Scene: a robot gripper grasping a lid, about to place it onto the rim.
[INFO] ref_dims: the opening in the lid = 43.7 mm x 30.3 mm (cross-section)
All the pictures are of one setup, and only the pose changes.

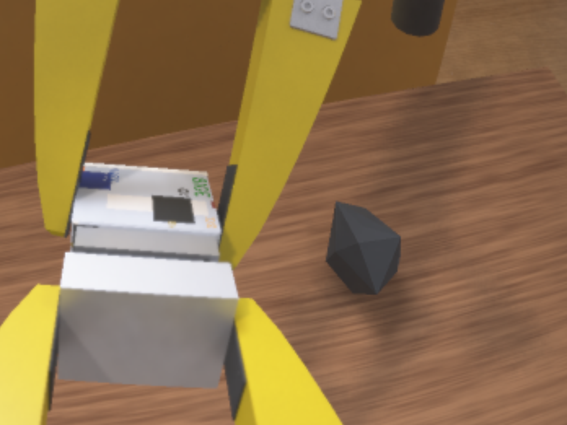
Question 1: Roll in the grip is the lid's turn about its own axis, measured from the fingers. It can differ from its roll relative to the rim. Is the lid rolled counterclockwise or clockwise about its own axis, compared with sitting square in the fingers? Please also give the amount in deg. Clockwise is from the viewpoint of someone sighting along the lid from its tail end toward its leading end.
0.0°

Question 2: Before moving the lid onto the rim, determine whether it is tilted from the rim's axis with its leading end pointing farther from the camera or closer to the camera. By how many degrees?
0.1° farther

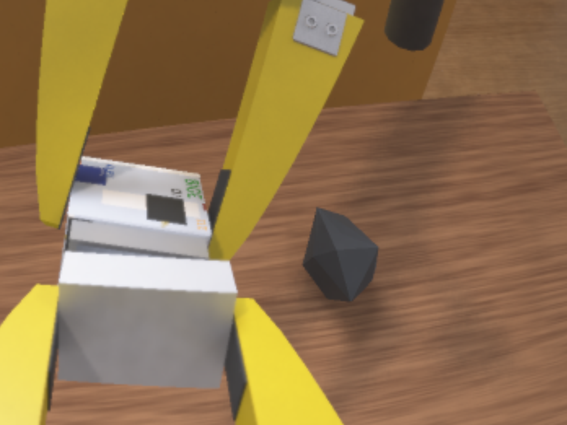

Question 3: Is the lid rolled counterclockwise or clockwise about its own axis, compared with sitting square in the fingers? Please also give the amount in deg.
1.2° counterclockwise

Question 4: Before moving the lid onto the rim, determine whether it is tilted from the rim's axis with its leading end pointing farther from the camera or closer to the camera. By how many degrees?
5.2° farther

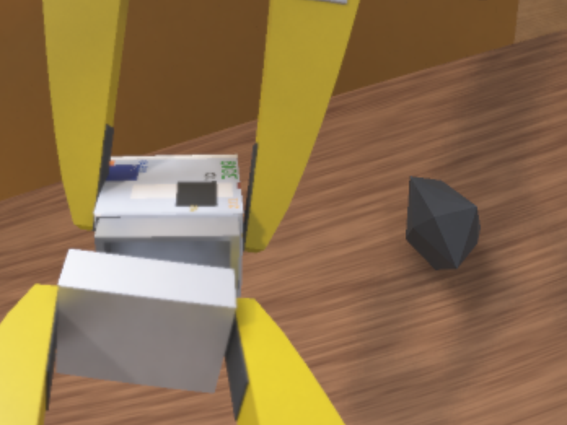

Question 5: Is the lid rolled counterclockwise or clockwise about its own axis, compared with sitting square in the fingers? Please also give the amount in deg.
0.2° counterclockwise

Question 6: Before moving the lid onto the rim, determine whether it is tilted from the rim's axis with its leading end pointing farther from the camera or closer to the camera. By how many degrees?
1.9° closer

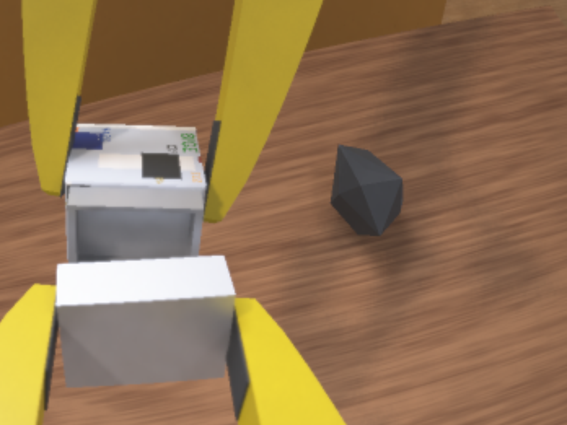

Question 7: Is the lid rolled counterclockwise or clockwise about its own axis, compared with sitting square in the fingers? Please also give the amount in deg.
5.5° counterclockwise

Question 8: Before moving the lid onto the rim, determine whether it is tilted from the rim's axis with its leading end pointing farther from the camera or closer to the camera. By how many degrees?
0.2° closer

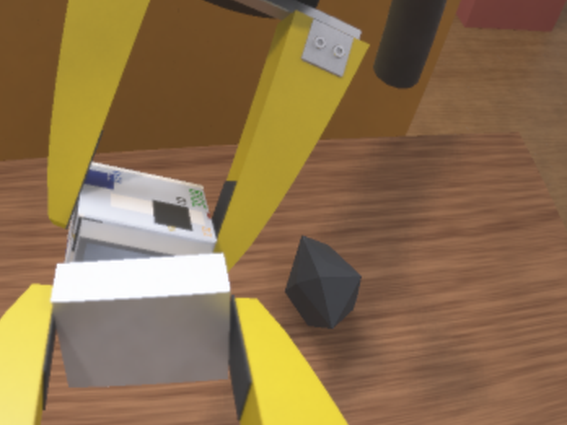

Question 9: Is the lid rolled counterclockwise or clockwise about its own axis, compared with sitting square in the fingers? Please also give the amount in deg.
9.5° counterclockwise

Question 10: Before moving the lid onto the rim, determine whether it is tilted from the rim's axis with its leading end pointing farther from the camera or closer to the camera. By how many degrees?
4.0° closer

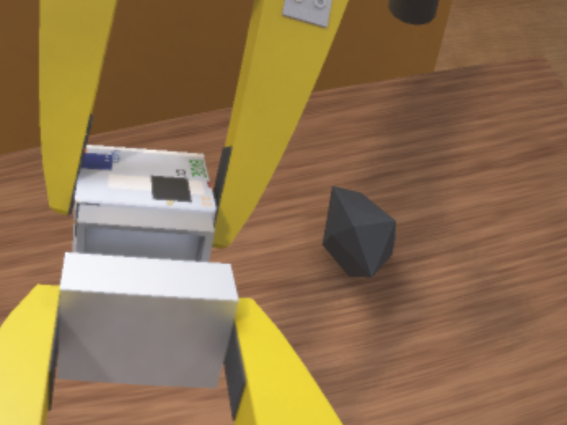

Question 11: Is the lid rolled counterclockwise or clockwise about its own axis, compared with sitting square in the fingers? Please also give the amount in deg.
0.0°

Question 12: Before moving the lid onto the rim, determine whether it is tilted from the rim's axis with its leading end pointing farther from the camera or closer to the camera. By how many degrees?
0.0°

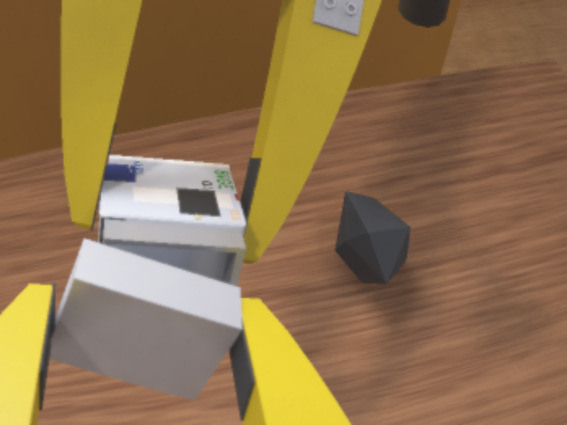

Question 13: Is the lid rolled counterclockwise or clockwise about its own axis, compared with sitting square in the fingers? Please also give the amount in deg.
13.4° clockwise

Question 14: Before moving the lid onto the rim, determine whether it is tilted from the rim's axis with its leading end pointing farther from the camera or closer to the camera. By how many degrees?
4.2° closer

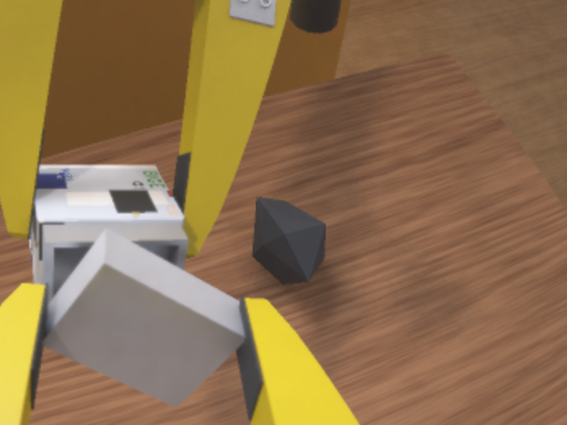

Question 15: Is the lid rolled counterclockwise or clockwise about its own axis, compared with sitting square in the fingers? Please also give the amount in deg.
28.5° clockwise

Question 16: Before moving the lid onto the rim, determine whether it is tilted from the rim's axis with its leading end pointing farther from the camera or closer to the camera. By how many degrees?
0.4° closer
